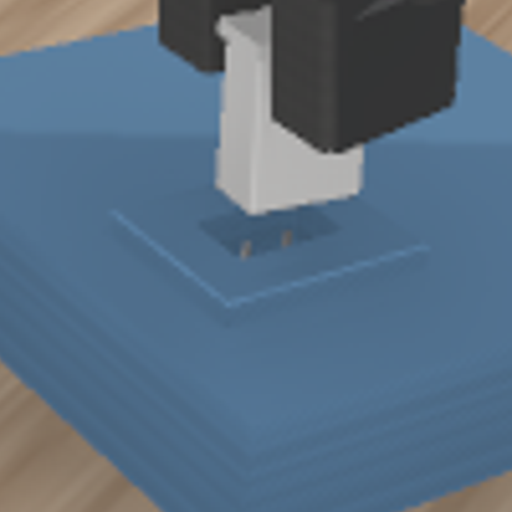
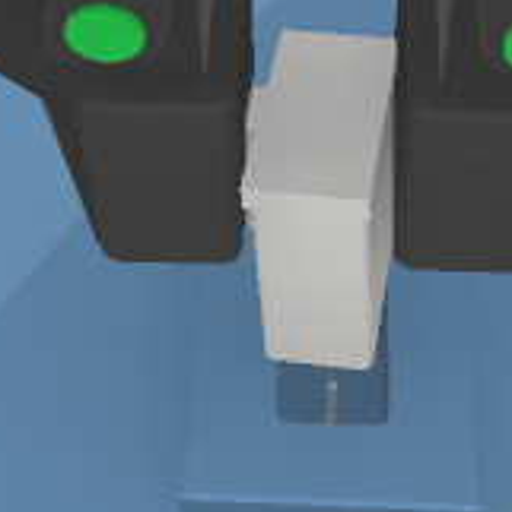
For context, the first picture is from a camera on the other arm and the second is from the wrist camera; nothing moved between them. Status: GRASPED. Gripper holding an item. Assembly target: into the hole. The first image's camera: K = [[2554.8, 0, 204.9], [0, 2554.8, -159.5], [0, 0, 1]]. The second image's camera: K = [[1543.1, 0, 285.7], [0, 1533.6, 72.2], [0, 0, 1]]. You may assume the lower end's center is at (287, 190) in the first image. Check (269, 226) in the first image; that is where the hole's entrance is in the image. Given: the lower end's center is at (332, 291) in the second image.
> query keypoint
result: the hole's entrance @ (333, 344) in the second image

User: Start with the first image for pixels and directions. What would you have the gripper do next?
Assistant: Swing the item's top 3.0° right and 2.7° closer to the camera, pivoting on its lower end. Roll it 8.0° counterclockwise, as seen from its top. Move the item 1.5 mm left and 1.8 mm closer to the camera. Then guide it straight in.
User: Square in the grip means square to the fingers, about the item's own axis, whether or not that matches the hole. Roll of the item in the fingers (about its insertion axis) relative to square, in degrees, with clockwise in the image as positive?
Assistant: 8.0°
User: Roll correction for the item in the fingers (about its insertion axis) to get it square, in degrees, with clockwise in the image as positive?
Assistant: -8.0°
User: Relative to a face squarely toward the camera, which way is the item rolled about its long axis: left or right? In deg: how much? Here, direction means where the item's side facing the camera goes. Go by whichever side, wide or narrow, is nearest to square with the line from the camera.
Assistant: Right, 32.8°
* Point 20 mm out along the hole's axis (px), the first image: (291, 70)
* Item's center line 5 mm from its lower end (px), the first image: (290, 151)
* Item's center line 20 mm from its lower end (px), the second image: (323, 120)
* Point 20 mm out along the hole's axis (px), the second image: (344, 179)
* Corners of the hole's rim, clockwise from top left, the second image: (282, 268), (387, 273), (389, 426), (275, 421)
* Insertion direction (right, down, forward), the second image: [-0.02, 0.73, 0.69]
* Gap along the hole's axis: 4.0 mm
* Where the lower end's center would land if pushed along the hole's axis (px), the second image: (330, 321)
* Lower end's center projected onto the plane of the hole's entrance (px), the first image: (283, 220)
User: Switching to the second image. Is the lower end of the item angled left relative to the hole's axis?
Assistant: No
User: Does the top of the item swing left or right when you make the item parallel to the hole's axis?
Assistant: Right
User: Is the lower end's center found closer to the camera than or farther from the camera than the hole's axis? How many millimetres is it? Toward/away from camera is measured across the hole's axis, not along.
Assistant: Farther, 2.3 mm
